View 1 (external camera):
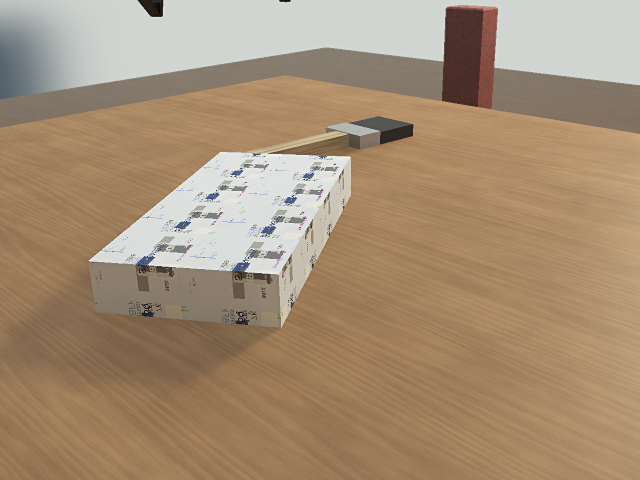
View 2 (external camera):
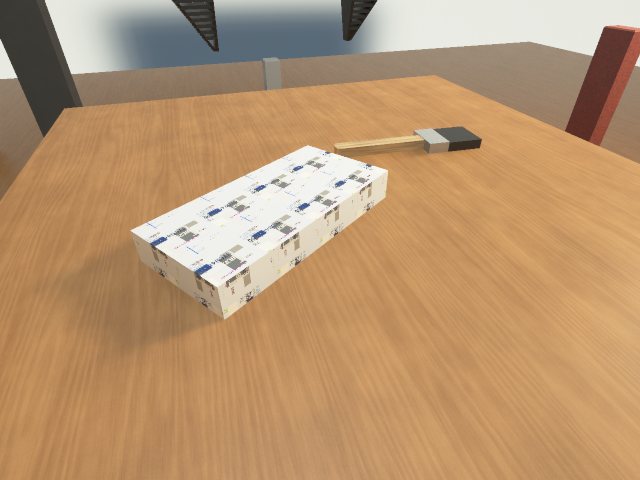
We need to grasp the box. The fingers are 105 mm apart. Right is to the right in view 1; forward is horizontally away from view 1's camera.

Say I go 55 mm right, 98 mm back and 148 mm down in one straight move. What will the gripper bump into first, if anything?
The box
